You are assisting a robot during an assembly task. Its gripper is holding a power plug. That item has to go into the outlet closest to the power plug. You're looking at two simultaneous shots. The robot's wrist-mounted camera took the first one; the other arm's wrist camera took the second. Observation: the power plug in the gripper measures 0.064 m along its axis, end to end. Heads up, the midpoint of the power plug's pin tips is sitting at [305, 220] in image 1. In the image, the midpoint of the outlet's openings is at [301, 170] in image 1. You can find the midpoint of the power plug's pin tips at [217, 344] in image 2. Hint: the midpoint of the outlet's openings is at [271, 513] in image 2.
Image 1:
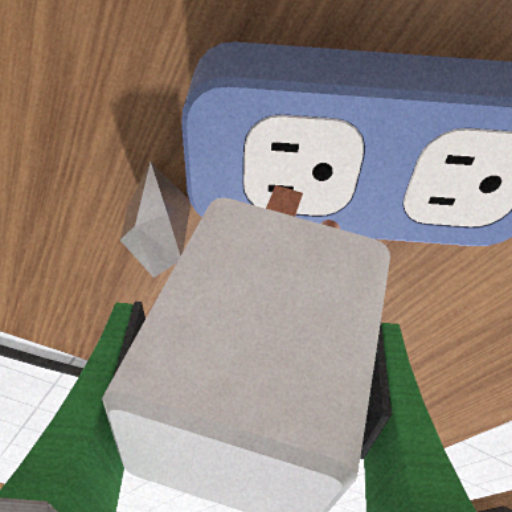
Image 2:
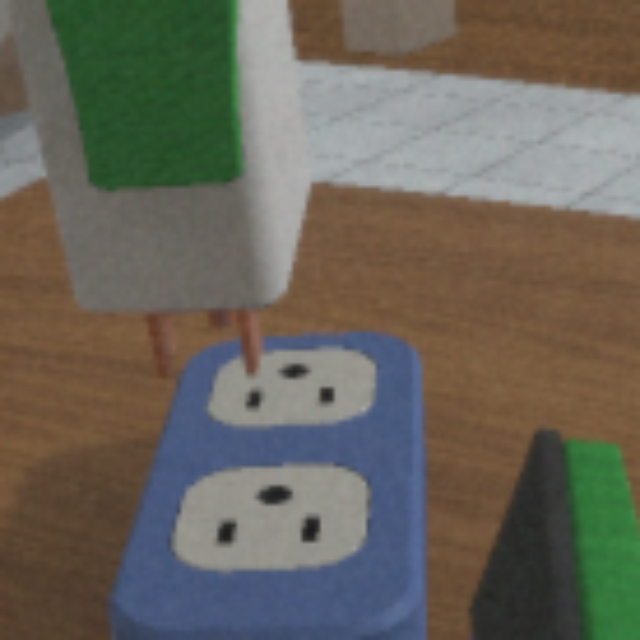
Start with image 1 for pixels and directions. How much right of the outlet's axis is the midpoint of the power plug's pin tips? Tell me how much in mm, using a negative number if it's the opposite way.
+1.0
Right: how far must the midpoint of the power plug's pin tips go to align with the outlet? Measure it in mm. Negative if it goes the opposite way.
-1.0
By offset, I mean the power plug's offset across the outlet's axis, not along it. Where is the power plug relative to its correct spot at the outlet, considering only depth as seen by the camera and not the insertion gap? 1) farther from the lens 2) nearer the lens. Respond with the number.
2
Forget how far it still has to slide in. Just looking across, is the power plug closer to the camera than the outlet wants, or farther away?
closer
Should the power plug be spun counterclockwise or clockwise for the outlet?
Counterclockwise
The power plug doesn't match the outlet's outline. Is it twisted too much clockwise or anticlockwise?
clockwise
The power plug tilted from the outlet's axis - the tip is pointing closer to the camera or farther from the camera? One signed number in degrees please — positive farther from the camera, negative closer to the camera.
+2.2
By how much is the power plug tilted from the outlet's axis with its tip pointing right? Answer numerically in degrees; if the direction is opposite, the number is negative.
+11.8
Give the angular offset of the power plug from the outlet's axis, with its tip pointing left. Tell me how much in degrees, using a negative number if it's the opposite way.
-11.8
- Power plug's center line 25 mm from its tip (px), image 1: [279, 295]
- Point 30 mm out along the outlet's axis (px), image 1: [301, 243]
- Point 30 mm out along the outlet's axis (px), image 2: [251, 330]
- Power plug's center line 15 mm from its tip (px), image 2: [201, 256]
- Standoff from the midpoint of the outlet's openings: 28.1 mm
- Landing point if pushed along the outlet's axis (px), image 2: [237, 514]
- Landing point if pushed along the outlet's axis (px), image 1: [305, 152]
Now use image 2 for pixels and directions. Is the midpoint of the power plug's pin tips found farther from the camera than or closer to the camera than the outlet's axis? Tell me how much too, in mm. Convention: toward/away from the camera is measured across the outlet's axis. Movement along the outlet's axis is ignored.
1.1 mm farther
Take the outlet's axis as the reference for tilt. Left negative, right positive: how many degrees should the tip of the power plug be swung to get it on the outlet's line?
-2.3°
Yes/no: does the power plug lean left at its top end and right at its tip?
yes
